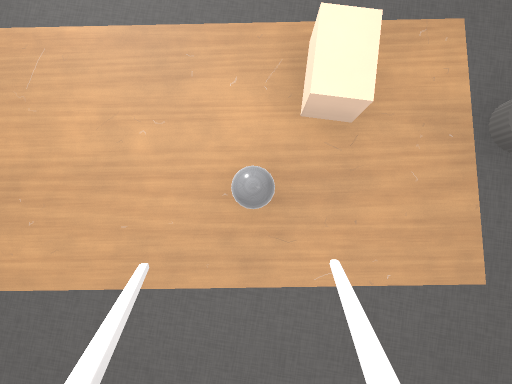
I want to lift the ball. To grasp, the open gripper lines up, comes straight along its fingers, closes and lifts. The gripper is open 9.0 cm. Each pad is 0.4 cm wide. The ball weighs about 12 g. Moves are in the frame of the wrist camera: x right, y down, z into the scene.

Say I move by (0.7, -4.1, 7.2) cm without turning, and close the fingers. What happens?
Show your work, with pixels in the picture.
Open fingertips: (195, 185) and (314, 183)
Their height above the table: 2.2 cm
Way in: clear.
The fingers overlap it by 1.3 cm from their tips.
Width at the pads: 3.1 cm
Once gripped, the pads press on it about 15° from head-on.
Weight: about 12 g
Center of mass: (253, 187)
The pads can hold that.
Answer: It's held firmly, and lifts cleanly.
